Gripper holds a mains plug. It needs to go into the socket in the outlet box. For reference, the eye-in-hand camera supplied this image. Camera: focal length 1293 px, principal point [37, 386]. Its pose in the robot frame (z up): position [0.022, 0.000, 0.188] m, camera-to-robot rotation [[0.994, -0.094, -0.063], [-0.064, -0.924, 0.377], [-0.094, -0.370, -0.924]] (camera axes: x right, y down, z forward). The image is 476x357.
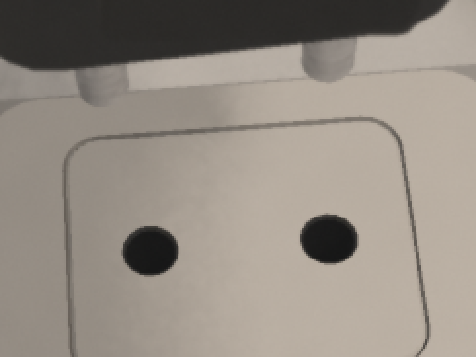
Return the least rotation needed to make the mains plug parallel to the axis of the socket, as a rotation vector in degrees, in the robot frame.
[0, 4, 0]

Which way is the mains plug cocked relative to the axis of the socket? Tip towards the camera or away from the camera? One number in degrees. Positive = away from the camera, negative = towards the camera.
1

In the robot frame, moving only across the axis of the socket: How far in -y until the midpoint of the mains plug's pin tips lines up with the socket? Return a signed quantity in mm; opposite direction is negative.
0

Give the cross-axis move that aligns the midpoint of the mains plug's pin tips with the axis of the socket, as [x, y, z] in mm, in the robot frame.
[3.6, -0.4, 0.0]

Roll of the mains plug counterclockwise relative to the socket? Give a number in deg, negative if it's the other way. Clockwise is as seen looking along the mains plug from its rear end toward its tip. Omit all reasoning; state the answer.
0

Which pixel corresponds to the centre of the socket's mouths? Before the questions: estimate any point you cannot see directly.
[239, 245]

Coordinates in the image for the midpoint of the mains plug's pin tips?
[214, 77]

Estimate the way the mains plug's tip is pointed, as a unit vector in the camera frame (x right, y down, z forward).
[0.16, 0.36, 0.92]

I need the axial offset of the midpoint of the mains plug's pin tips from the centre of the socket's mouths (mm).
30

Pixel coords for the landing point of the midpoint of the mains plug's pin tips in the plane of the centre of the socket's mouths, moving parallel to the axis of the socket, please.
[205, 244]
